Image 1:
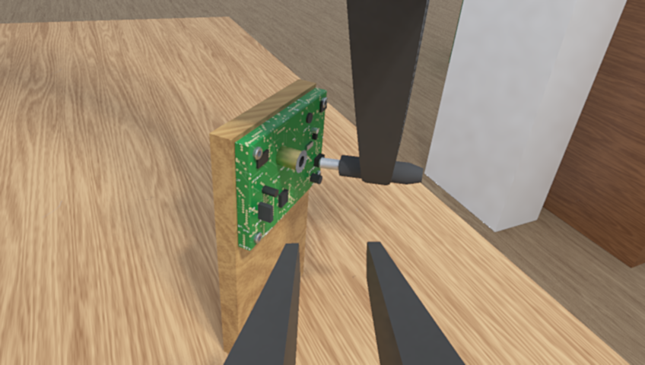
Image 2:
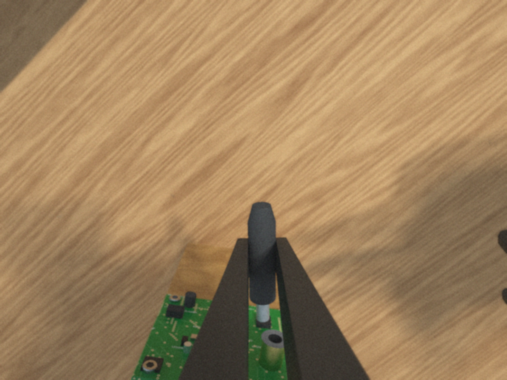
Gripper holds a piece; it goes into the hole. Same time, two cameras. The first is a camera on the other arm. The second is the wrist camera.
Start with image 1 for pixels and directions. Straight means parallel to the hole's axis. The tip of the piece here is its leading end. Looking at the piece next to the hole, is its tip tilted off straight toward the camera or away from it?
Its tip is tilted off toward the camera.
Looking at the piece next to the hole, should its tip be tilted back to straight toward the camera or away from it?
Its tip should be tilted back away from the camera.
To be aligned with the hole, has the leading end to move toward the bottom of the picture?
Yes
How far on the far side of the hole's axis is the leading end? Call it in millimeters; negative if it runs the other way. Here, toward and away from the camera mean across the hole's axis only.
6
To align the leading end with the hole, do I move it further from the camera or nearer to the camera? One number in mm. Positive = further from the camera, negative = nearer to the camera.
-6
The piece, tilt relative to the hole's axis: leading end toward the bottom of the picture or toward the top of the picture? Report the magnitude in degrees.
Down, 9°
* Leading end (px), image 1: (319, 162)
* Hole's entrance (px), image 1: (301, 161)
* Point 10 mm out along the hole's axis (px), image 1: (319, 166)
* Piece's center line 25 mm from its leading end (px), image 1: (368, 168)
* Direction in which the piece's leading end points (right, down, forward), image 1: [-0.97, -0.13, 0.22]
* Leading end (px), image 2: (262, 319)
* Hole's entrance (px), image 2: (275, 338)
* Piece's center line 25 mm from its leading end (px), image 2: (262, 267)
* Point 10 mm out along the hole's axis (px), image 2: (279, 318)
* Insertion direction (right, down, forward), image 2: [-0.16, 0.96, 0.24]
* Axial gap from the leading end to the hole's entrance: 7 mm
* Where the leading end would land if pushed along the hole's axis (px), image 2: (259, 334)
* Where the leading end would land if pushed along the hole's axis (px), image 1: (307, 158)
